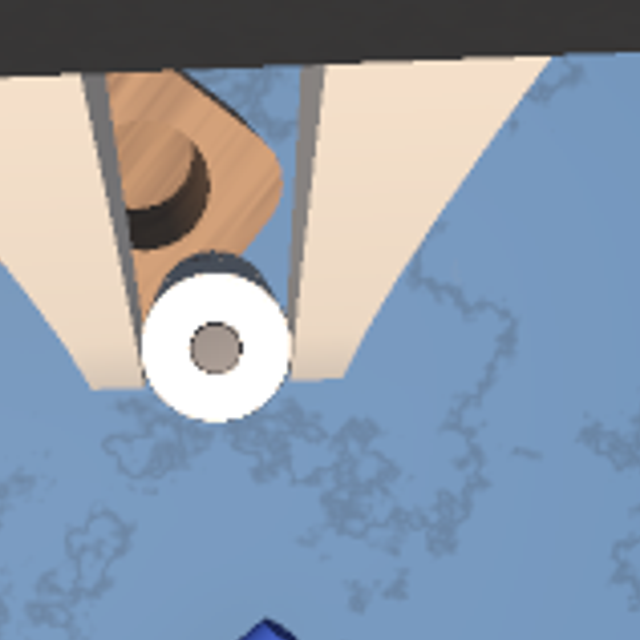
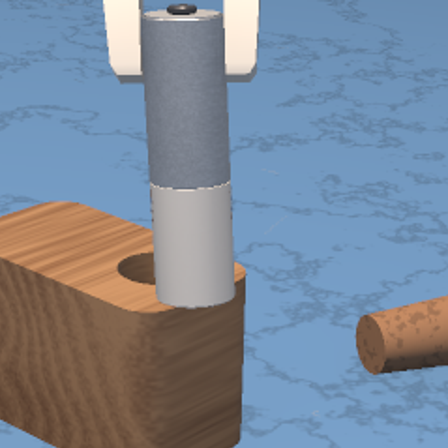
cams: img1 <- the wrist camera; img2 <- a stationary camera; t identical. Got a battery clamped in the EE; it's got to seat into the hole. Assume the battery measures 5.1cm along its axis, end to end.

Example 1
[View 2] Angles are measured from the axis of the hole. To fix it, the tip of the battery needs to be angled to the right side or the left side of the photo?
It needs to be angled to the left side.
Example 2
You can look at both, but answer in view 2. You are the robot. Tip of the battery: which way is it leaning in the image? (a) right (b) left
a
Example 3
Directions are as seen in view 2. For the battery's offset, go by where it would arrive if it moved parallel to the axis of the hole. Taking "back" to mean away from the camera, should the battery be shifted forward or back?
back
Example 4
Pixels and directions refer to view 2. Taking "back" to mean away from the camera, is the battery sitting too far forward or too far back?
too far forward
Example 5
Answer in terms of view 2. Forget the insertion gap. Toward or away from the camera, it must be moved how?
Away from the camera
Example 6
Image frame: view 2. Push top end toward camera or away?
toward
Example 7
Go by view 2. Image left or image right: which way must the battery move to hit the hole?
Image left
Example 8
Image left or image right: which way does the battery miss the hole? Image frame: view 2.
Image right
